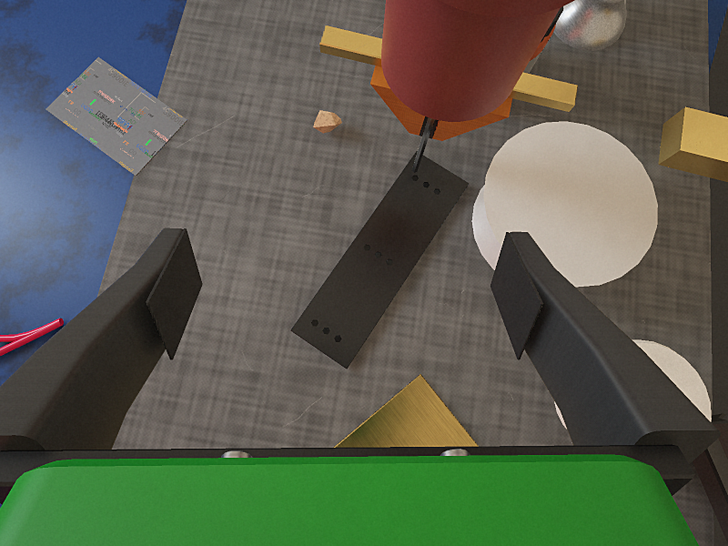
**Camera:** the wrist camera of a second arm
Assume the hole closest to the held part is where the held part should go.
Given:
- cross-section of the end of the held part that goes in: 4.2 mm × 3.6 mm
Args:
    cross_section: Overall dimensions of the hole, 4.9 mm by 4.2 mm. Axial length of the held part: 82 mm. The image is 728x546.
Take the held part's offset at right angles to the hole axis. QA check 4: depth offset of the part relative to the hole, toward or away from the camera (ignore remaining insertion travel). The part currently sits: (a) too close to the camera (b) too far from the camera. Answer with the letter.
b
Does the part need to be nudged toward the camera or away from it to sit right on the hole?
Toward it
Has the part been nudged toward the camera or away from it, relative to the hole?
Away from it
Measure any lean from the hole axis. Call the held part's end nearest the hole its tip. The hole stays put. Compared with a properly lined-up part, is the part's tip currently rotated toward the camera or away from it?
The tip is rotated 3° away from the camera.
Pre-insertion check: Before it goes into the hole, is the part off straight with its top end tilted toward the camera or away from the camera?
Its top end is tilted 3° toward the camera.
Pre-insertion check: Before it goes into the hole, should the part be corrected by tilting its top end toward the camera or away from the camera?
Its top end should be tilted 3° away from the camera.
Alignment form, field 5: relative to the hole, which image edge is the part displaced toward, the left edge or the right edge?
Left edge
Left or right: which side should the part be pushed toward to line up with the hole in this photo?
right
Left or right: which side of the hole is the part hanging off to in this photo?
left
